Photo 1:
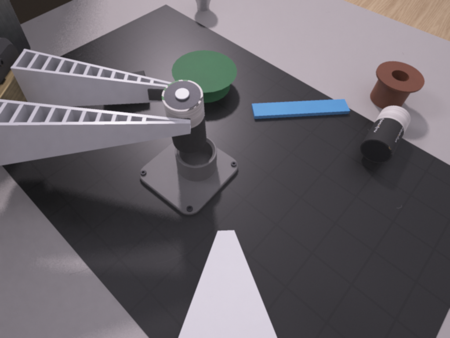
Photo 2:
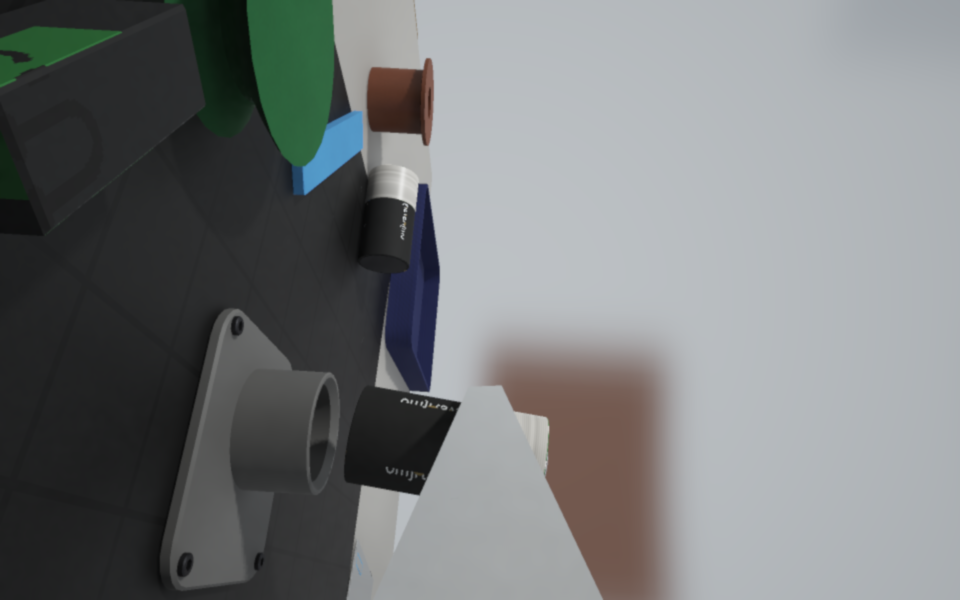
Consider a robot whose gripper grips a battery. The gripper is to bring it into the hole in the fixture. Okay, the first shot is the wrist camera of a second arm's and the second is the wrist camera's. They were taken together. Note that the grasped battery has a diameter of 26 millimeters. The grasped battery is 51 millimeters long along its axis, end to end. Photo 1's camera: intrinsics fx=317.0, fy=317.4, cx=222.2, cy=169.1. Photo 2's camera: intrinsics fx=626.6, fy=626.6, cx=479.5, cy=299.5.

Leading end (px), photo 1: (189, 139)
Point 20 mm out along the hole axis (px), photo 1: (194, 133)
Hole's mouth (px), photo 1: (195, 150)
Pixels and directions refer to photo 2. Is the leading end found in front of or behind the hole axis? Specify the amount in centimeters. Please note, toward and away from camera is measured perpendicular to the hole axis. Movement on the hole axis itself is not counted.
0.6 cm in front
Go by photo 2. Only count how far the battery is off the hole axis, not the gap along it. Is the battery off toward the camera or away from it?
toward
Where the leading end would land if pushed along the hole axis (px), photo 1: (190, 147)
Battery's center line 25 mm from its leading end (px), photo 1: (186, 119)
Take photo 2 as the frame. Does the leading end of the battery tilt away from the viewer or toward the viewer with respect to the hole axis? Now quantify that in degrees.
2 deg toward
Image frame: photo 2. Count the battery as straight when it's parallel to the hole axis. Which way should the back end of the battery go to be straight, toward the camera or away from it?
Toward the camera, by 2°.
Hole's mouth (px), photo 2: (325, 432)
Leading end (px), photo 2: (356, 432)
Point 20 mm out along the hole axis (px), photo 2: (397, 437)
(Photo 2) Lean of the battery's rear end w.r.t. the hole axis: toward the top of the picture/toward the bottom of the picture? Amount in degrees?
6 deg down
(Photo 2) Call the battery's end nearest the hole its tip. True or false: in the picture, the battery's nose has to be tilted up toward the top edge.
False
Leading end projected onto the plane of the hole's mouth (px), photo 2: (320, 430)
